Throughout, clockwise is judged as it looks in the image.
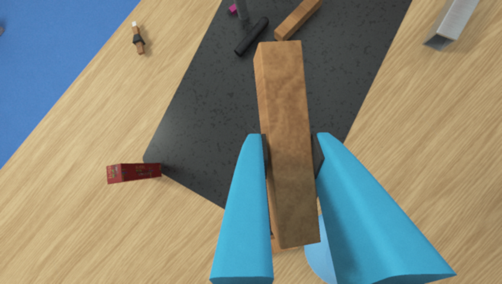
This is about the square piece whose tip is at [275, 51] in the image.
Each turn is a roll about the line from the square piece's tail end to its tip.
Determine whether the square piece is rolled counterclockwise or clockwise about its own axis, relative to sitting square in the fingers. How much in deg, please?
Clockwise, 7.3 deg
